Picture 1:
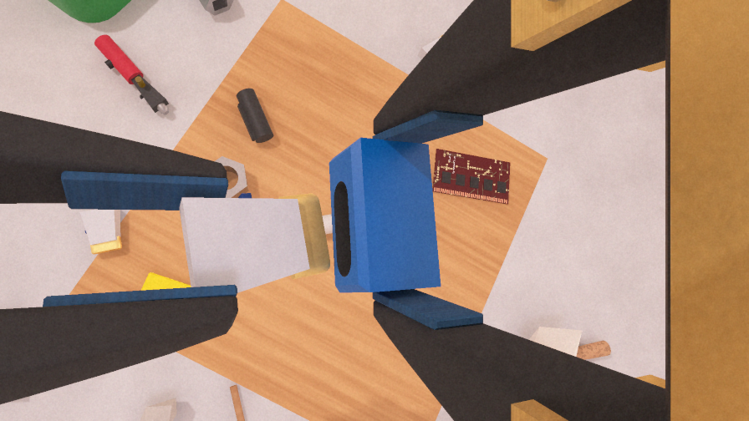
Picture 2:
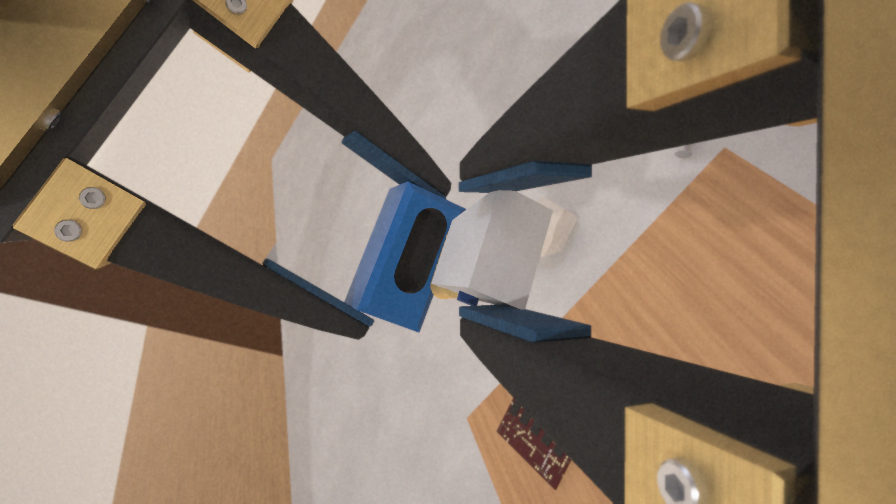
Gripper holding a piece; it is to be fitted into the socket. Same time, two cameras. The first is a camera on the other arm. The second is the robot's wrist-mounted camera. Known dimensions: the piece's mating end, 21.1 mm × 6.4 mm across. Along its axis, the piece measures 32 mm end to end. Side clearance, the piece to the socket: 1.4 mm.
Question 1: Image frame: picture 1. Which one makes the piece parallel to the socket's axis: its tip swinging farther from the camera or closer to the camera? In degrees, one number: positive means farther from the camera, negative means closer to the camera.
0
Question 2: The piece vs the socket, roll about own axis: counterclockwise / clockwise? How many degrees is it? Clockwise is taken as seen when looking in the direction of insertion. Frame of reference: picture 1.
0 deg
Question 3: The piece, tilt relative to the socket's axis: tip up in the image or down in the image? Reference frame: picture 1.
Up
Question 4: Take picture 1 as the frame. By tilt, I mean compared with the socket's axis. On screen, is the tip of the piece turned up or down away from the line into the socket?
up
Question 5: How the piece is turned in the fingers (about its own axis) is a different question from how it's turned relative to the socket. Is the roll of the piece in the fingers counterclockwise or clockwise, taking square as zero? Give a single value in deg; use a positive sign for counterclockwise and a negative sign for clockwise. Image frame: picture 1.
-23
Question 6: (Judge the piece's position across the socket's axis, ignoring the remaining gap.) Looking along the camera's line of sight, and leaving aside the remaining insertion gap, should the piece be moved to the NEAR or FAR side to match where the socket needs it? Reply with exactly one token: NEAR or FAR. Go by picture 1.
NEAR
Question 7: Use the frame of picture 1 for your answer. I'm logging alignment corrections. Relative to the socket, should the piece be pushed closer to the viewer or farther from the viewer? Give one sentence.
It should be pushed closer to the viewer.
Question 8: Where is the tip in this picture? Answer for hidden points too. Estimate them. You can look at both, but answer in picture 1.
(321, 232)
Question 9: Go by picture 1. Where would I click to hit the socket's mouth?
(342, 228)
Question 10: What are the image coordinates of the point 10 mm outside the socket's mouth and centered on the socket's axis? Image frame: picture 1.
(303, 228)
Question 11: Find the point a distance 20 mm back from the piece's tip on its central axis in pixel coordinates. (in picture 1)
(243, 244)
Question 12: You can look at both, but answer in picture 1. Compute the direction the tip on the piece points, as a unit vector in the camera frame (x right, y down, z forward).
[0.88, -0.13, 0.46]
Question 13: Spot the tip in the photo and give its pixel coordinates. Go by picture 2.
(449, 261)
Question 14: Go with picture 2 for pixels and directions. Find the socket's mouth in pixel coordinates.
(421, 250)
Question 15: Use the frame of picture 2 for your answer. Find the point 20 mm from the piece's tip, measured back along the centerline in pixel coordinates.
(484, 253)
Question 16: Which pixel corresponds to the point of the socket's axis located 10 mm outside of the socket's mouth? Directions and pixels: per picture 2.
(433, 251)
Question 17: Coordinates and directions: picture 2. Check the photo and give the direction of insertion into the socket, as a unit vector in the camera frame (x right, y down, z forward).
[-0.36, -0.02, 0.93]
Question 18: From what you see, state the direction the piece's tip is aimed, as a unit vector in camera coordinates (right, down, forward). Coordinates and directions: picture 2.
[-0.41, 0.11, 0.90]
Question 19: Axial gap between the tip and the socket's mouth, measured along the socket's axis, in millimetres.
2.9 mm
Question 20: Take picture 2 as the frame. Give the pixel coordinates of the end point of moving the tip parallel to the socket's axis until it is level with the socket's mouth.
(445, 260)
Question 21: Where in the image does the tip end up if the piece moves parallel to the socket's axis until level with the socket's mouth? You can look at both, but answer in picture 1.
(331, 232)
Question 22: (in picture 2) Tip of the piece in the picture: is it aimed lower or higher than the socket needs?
lower
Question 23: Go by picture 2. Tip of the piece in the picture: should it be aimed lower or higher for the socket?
higher
